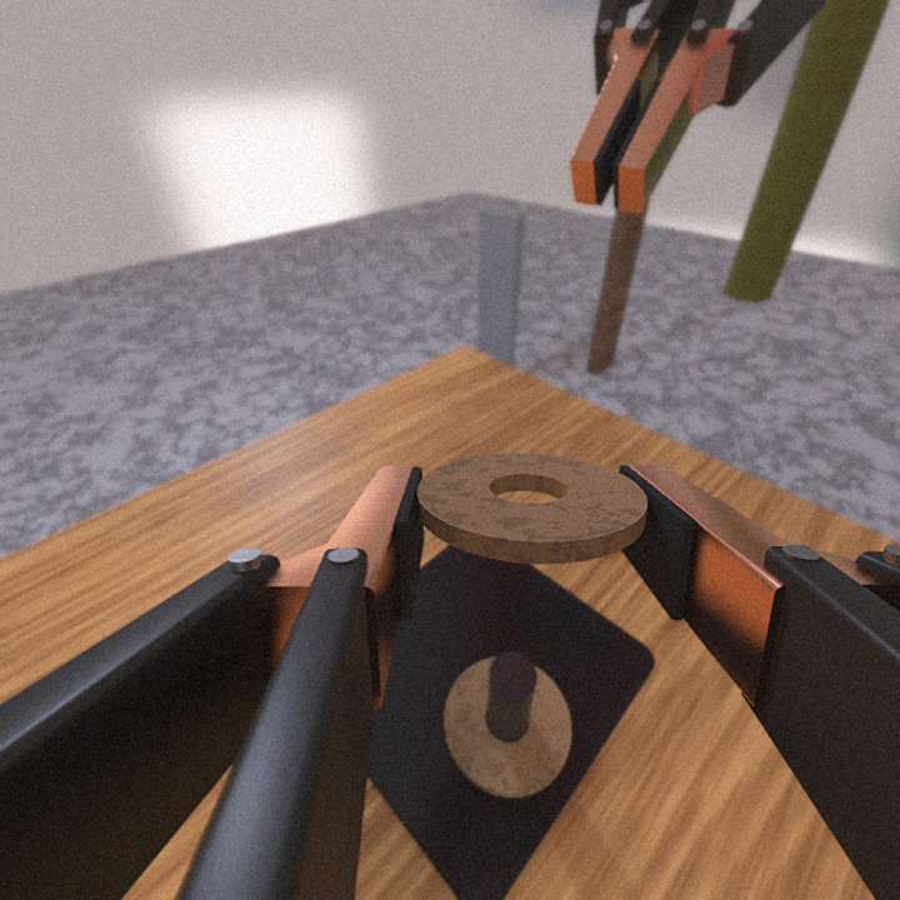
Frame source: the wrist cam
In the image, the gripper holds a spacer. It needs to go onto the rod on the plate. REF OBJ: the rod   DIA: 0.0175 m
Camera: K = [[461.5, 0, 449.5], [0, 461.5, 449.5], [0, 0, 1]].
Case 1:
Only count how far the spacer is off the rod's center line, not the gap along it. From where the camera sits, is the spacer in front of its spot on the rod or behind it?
in front

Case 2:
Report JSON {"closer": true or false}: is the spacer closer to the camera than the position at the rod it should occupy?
{"closer": true}

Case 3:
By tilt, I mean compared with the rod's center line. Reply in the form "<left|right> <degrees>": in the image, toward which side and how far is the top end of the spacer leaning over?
left 4.5

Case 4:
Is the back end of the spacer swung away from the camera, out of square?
Yes

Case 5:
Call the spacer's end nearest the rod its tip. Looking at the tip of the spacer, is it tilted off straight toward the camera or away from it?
Toward

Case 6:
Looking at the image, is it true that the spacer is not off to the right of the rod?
Yes
